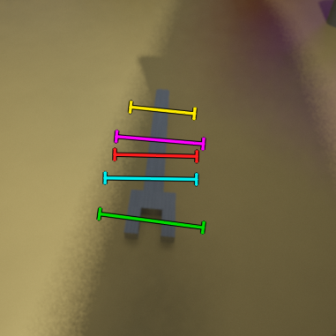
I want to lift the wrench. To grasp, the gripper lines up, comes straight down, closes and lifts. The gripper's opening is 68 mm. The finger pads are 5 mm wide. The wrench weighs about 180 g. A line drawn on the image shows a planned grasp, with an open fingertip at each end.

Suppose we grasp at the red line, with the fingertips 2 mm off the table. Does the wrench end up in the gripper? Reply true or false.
true
